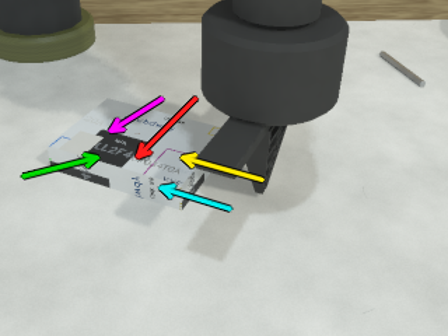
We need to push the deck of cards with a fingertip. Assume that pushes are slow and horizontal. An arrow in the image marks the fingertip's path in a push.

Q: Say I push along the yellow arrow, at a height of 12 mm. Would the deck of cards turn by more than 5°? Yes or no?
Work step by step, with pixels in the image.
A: The push goes from (262, 179) to (183, 157).
In the image, it goes mostly left.
The center of mass is at (141, 148). Projected to the push's height, it's at (140, 144).
The push's line passes through the center of mass.
Pushing left, through the center of mass, slides it with almost no turn.
Answer: No
